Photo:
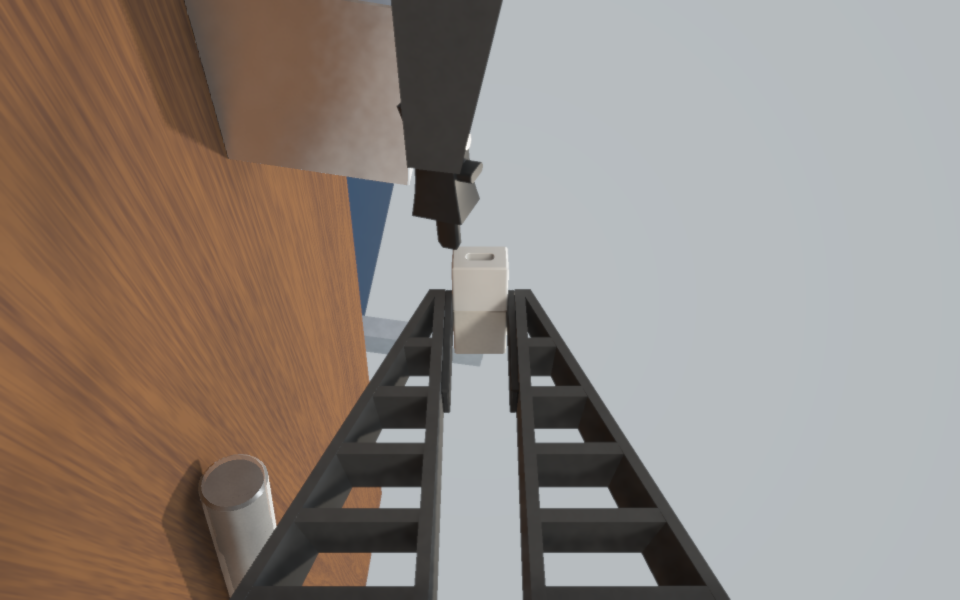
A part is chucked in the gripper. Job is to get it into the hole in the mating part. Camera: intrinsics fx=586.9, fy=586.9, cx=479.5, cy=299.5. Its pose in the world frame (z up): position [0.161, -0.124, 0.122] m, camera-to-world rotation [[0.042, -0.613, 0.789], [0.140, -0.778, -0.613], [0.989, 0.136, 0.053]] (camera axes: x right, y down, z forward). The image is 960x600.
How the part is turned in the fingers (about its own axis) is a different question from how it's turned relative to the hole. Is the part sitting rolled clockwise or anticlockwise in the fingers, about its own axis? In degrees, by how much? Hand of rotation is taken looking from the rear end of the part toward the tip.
22° clockwise
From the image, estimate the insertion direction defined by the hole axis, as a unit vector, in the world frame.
[0.00, -0.99, 0.14]
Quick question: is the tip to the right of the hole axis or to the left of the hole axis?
Left
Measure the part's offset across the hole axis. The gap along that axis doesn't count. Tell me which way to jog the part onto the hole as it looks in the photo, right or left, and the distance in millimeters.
Right, 6 millimeters
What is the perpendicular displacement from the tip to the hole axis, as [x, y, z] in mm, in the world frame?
[-2.8, 0.9, 6.4]
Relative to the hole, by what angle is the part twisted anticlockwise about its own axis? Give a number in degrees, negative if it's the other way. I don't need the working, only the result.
-21
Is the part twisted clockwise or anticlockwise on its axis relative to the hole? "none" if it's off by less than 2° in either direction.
Clockwise
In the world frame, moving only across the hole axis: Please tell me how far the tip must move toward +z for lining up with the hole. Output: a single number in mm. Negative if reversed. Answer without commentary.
6
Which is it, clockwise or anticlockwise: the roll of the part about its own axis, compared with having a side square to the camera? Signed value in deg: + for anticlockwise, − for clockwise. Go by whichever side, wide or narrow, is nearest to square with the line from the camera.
-27
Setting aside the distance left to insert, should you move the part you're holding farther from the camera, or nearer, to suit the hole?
Nearer
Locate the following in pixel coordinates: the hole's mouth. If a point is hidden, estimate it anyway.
(480, 256)
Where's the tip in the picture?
(450, 246)
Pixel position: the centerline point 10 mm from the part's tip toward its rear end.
(446, 206)
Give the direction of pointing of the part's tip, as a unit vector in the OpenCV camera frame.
[0.04, 0.74, 0.67]
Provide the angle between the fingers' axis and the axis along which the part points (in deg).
12
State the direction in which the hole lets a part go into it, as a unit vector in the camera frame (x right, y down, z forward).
[0.00, 0.79, 0.61]
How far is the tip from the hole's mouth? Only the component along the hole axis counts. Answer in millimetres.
0 mm
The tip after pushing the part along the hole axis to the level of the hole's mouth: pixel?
(450, 248)
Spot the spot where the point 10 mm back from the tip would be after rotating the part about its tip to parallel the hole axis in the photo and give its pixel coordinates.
(448, 205)
